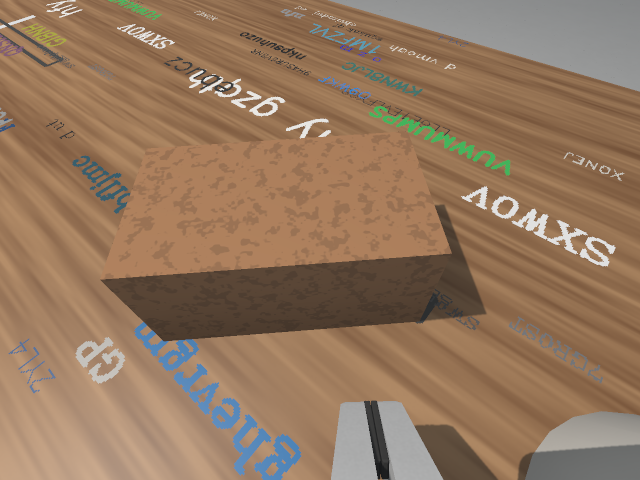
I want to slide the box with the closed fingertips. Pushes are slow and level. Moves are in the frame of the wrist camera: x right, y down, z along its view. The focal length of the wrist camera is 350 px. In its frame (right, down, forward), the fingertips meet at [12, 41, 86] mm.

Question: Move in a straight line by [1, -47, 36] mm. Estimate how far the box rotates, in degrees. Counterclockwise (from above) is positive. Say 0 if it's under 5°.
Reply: 17
